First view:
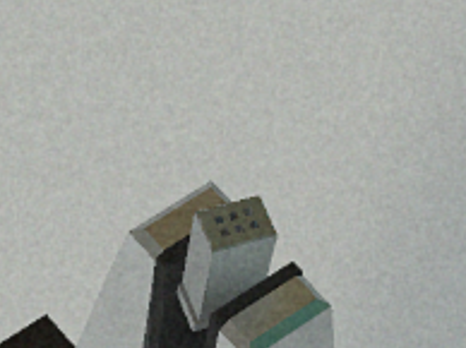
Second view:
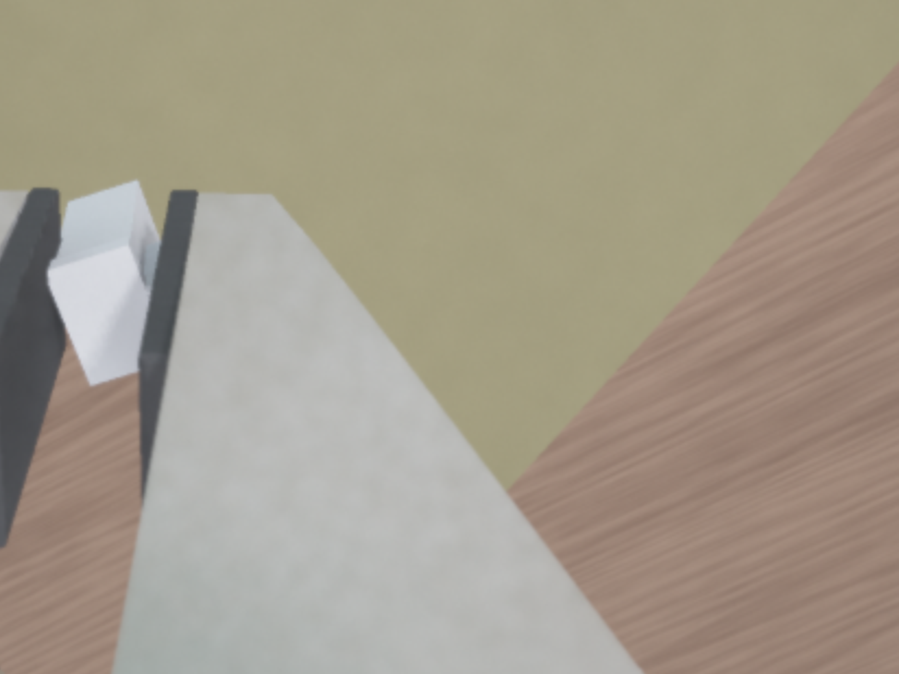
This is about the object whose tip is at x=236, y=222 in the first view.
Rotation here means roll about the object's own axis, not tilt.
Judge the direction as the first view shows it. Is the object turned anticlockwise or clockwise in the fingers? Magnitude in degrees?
clockwise, 18.3°
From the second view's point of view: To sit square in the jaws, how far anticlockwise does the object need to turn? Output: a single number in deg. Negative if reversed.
-18.3
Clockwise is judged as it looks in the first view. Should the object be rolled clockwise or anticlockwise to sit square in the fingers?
anticlockwise
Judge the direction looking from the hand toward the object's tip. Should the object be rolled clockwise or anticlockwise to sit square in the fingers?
clockwise
